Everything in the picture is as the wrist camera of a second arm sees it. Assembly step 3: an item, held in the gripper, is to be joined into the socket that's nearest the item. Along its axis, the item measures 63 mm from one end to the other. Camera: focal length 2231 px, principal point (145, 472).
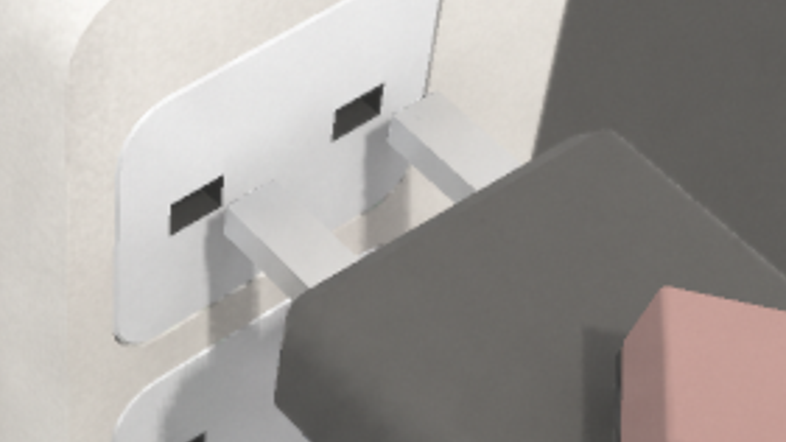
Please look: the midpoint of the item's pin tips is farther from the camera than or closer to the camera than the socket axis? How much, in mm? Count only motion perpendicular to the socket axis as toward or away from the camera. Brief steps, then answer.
Tip at (329, 157), socket at (278, 158)
Gap along the axis ≈ 3.3 mm
Pushed straight in, it lands at (307, 139)
Its miss has a component of 10.4 px farther from the camera
Scale that way ≈ 4.9 px/mm
Offset = 10.4 / 4.9 = 2.1 mm
Answer: farther, 2.1 mm
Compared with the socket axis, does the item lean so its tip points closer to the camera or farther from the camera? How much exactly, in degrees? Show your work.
Tip at (329, 157)
30 mm back along its center line: (530, 344)
If it were straight, that would be at (538, 331)
The difference has a component of 2.8 px farther from the camera
At about 3.98 px/mm, that's 2.8 / 3.98 = 0.7 mm
Its tail end leans asin(0.7 / 30) = 1° that way, so its tip points closer to the camera
Answer: closer, 1°
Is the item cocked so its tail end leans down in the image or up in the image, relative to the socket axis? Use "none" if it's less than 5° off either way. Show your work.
Tip at (329, 157)
30 mm back along its center line: (530, 344)
If it were straight, that would be at (538, 331)
The difference has a component of 14.9 px down in the image
At about 10.51 px/mm, that's 14.9 / 10.51 = 1.4 mm
Its tail end leans asin(1.4 / 30) = 3° that way, so its tip points up in the image
Answer: none
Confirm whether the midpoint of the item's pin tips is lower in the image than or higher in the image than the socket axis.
higher
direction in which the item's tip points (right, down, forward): [-0.61, -0.66, 0.43]
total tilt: 3°
